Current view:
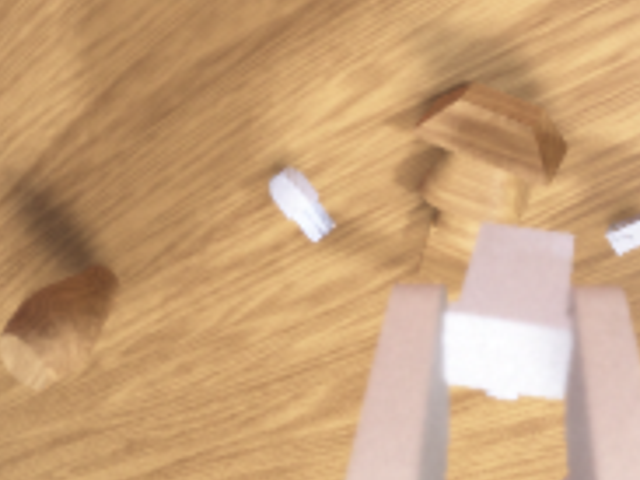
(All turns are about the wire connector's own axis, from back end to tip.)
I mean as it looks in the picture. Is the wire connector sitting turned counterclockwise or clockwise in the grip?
Clockwise
